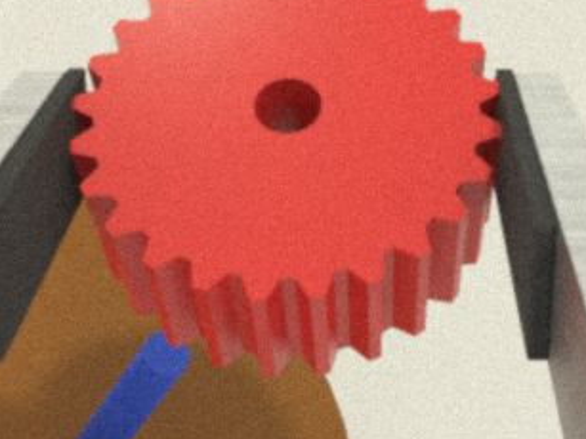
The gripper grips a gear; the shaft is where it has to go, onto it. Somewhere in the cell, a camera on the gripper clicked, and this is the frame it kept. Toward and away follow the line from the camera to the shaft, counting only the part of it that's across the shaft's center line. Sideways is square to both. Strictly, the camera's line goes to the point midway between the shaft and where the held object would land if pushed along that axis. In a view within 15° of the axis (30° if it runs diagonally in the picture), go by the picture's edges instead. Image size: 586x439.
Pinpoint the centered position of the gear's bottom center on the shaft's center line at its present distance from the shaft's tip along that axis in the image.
(299, 175)
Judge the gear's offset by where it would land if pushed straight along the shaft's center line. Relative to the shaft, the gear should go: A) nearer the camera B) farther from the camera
B
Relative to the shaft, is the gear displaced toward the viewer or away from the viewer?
Toward the viewer
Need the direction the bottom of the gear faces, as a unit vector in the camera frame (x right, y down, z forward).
[-0.01, 0.63, 0.78]
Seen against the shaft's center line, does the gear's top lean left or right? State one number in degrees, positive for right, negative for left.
-21
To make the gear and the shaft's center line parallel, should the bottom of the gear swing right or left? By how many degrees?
Left, 21°
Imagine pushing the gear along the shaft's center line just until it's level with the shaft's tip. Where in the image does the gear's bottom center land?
(162, 370)
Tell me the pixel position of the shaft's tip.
(166, 353)
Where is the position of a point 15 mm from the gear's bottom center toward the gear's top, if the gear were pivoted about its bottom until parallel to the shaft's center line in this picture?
(345, 128)
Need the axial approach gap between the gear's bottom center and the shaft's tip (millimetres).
52 mm
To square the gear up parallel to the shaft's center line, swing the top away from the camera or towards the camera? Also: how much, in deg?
Away, 17°
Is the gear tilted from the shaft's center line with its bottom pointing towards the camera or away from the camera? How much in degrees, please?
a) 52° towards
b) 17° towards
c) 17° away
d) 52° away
c
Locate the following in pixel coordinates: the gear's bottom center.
(296, 193)
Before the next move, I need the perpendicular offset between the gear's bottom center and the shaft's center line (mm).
3 mm
